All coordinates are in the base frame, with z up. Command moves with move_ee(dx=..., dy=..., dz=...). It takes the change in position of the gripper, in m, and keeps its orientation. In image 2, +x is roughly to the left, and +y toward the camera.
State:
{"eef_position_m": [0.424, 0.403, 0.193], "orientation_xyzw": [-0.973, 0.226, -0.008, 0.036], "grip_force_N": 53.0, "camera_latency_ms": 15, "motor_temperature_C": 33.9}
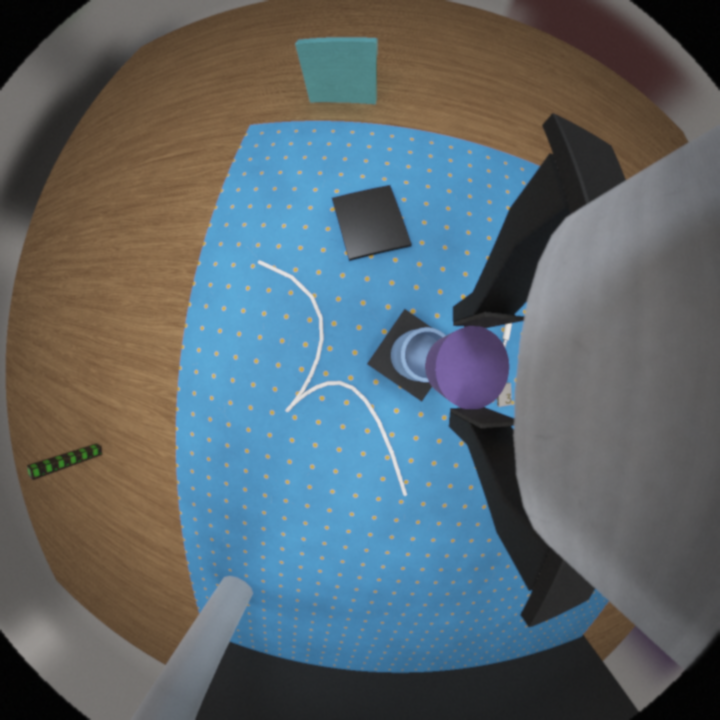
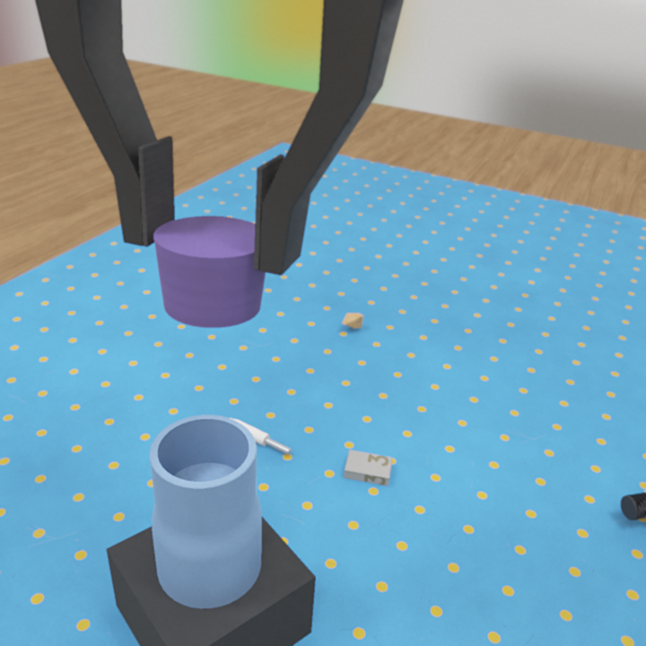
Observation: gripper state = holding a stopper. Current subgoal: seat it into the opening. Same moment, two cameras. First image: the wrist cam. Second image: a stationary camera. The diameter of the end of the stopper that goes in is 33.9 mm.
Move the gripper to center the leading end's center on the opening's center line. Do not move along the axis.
move_ee(dx=0.006, dy=-0.002, dz=0.000)
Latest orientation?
[-0.973, 0.226, -0.008, 0.036]
